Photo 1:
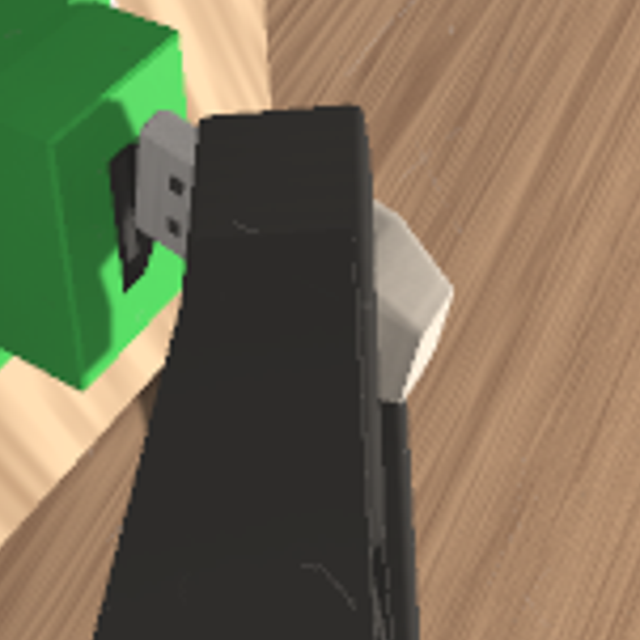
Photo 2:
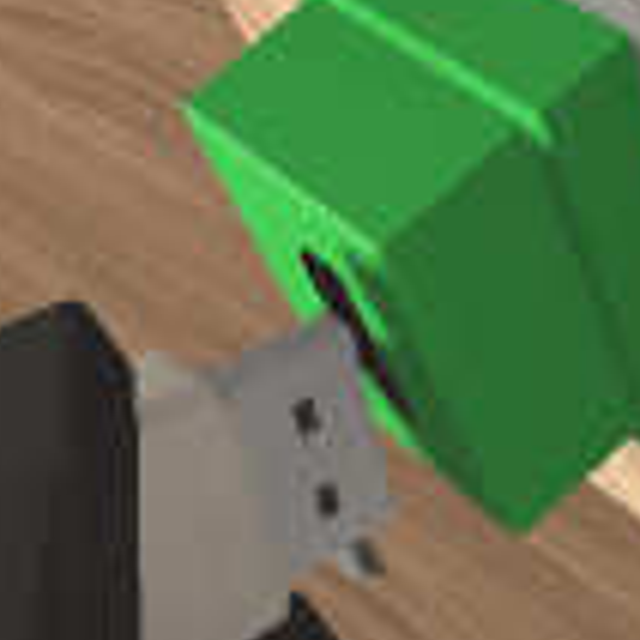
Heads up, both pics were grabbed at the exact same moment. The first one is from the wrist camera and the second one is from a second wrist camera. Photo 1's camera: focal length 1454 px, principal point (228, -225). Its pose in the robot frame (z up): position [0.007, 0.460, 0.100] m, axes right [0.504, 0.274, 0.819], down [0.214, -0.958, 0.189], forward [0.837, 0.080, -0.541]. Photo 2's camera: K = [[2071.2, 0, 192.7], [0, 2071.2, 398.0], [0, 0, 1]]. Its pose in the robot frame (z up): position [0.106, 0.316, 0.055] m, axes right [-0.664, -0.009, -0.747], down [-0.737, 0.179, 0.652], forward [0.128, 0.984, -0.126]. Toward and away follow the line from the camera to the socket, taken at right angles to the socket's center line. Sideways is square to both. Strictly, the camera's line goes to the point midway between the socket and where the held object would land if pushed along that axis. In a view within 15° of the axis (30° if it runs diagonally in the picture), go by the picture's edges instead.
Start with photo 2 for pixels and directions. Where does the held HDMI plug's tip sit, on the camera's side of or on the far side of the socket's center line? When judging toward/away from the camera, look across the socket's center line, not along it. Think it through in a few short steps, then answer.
Photo 2: leading end at (354, 409), socket at (353, 331)
Photo 1: leading end at (151, 161), socket at (134, 212)
Let g be the gap along the axis, d the offset away from photo 2's camera, and s the offset downward in photo 2
s ≈ 3.4 mm
In photo 2 it looks 3.0 mm out along the axis: 0.98 g + 0.2 d = 3.0
In photo 1 it looks -4.4 mm across the axis (down is positive): -0.99 d + 0.17 s = -4.4
Solving: g = 2.0 mm, d = 5.0 mm
So: Far side

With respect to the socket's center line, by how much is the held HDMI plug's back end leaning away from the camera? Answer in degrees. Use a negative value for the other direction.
-12

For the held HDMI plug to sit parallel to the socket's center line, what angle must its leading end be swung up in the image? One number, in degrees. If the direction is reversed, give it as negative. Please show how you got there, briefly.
Leading end at (354, 409)
10 mm back along its center line: (215, 490)
If it were straight, that would be at (228, 521)
The difference has a component of 32.1 px up in the image
At about 17.24 px/mm, that's 32.1 / 17.24 = 1.9 mm
Its back end leans asin(1.9 / 10) = 11° that way, so its leading end points down in the image
So: 11

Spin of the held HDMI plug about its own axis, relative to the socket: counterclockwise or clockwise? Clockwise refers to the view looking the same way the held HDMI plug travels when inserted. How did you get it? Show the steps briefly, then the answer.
Across its leading end, its midline runs from (330, 312) to (376, 501)
Matched to the socket, that would run from (342, 320) to (365, 492)
So it's rolled about 9° counterclockwise
So: Counterclockwise
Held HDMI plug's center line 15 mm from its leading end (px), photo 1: (296, 259)
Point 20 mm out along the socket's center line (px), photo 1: (329, 299)
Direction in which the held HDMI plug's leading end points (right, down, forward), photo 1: [-0.81, -0.43, 0.40]
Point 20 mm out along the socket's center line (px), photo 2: (89, 563)
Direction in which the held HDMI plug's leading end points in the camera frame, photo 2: [0.83, -0.46, 0.32]
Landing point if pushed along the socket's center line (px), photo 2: (380, 386)
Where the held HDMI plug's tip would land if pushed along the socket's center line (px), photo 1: (132, 153)

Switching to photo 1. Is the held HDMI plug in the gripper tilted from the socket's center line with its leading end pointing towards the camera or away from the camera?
Towards

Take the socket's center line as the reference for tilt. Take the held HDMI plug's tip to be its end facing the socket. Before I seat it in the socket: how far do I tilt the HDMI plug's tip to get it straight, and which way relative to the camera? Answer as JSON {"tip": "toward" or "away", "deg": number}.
{"tip": "away", "deg": 13}
